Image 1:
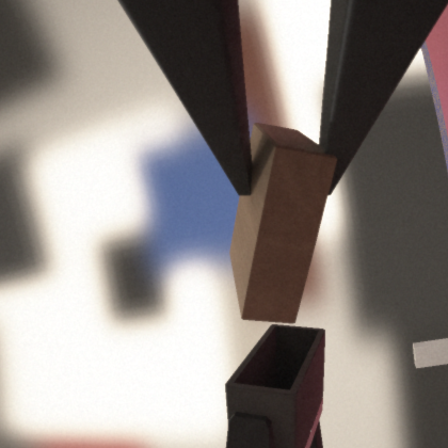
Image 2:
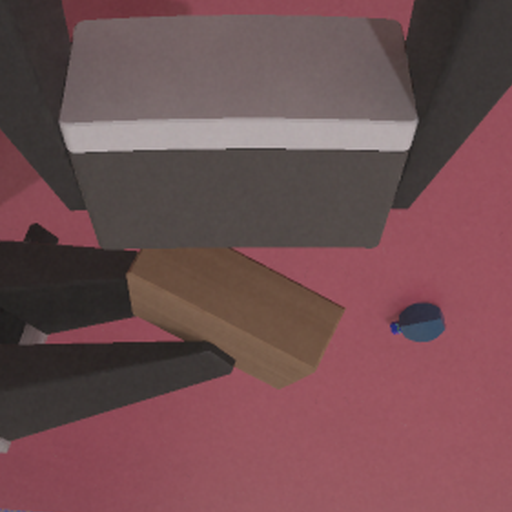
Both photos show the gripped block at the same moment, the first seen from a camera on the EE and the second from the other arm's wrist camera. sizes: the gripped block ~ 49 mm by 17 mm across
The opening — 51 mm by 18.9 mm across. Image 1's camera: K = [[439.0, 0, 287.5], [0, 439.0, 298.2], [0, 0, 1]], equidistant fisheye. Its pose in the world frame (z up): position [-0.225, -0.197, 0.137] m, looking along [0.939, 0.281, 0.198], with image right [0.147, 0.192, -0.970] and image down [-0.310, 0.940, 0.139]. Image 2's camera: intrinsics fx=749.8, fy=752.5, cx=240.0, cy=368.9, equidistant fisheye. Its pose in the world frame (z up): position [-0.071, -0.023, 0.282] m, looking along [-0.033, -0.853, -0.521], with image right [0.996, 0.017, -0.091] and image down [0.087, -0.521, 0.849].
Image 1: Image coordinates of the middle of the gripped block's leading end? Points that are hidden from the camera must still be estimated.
(257, 285)
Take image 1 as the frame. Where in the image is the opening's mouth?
(281, 353)
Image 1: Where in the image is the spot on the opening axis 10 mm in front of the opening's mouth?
(281, 328)
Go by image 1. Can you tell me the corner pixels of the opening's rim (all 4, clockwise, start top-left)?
(275, 326), (319, 330), (289, 390), (233, 382)
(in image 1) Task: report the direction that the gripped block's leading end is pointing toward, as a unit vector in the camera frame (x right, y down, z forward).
[-0.21, 0.86, 0.46]
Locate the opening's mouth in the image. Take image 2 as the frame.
(238, 197)
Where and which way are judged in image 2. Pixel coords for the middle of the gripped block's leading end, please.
(237, 290)
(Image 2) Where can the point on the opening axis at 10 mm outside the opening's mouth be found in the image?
(238, 222)
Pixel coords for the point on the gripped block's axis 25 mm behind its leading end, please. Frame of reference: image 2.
(227, 310)
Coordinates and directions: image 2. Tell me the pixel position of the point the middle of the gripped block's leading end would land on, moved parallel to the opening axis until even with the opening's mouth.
(237, 232)
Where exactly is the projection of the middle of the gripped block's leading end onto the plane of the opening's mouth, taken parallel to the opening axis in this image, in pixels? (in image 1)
(259, 351)
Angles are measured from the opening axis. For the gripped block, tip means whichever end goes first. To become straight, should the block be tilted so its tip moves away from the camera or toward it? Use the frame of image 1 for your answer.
It should be tilted so its tip moves toward the camera.
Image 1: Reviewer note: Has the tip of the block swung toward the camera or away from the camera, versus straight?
The tip has swung 10° away from the camera.
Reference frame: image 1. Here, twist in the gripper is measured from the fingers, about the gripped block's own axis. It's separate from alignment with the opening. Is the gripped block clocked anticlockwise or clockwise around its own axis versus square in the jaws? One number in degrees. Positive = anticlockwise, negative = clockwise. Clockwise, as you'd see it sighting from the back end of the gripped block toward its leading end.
11
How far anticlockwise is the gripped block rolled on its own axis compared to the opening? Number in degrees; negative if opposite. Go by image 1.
26
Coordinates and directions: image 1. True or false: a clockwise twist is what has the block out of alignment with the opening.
False
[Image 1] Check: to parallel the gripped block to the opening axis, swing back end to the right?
No
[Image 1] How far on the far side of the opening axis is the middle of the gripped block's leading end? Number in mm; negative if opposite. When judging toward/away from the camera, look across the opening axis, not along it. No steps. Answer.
2.1
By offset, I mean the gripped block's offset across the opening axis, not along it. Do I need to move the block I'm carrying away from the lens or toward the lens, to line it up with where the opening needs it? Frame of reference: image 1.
I need to move it toward the lens.
